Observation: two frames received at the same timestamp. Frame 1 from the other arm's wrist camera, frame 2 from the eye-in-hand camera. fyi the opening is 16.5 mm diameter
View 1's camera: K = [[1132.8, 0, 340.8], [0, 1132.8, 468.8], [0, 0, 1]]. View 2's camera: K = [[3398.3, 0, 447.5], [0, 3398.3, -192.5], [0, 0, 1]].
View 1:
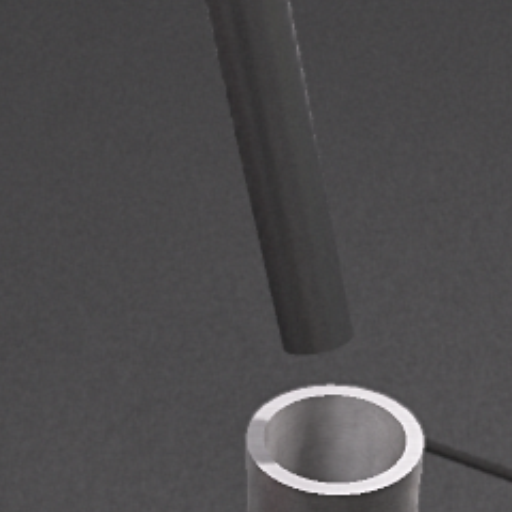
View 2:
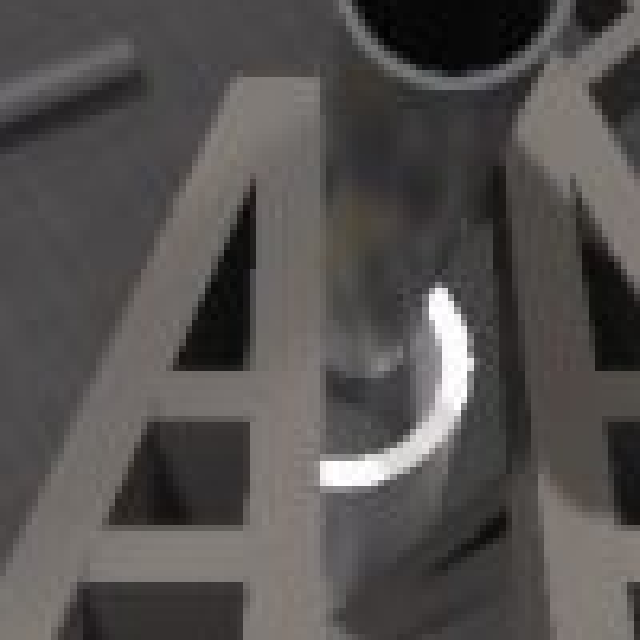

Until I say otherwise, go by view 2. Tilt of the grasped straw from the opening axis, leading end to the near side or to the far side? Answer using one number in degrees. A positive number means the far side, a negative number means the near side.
18
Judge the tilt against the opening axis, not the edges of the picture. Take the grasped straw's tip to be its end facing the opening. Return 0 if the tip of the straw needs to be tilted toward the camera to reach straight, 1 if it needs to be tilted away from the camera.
0
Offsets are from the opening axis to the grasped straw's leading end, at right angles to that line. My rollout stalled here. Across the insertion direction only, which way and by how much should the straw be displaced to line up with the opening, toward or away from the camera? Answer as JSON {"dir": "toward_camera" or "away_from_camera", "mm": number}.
{"dir": "away_from_camera", "mm": 2.0}
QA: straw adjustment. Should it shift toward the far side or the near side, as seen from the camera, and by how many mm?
Far side, 2.0 mm
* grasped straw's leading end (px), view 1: (318,340)
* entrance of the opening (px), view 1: (335,436)
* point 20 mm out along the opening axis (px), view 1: (341,284)
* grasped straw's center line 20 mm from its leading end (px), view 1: (279,155)
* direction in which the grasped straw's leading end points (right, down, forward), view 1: [0.19, 0.88, 0.45]
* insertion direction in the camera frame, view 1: [-0.03, 0.77, 0.64]
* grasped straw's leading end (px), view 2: (361,325)
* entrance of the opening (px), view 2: (340,361)
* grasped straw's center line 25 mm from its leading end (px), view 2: (368,297)
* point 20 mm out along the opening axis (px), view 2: (356,260)
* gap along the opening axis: 12.7 mm
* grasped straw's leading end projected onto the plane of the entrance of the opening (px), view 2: (350,386)
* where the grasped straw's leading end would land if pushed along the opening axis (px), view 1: (316,433)
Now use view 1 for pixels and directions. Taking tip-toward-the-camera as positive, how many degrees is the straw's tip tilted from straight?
13 degrees
